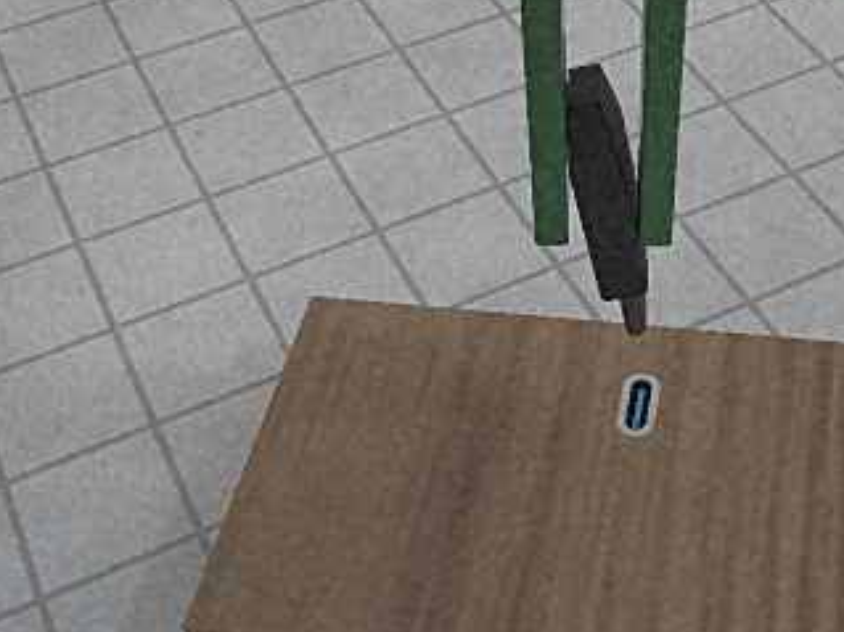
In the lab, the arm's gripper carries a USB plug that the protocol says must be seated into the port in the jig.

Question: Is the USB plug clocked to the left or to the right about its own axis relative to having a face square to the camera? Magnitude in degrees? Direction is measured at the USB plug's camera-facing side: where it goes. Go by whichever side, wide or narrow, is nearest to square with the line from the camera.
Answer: left, 7.4°
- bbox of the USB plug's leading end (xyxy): [627, 297, 647, 337]
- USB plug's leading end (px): [637, 317]

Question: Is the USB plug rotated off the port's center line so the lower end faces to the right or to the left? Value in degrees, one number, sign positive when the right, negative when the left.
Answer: 10.5

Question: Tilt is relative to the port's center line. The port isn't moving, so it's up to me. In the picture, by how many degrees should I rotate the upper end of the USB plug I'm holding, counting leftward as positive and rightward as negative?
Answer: -10.5°
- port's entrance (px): [638, 404]
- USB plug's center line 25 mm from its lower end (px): [590, 116]
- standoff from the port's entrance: 0.0150 m

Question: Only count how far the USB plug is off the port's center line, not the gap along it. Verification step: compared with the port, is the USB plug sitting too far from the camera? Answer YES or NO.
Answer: YES

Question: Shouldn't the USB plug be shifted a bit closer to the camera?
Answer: Yes
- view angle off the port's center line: 40.8°

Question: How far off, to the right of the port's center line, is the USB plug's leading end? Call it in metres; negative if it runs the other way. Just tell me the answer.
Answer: 0.0000
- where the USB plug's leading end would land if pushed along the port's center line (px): [638, 400]
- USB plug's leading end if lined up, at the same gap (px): [637, 321]

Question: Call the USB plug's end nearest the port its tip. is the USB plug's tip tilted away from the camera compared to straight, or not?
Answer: no

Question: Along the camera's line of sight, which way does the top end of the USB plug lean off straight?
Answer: Away from the camera
